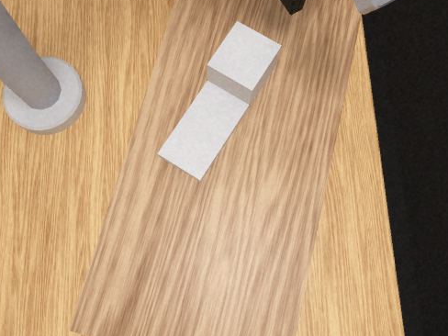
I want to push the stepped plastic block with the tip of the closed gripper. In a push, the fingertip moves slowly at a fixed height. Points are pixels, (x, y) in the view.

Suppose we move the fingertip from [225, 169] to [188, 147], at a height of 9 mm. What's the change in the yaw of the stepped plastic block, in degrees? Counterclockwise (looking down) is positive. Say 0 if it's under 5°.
-23
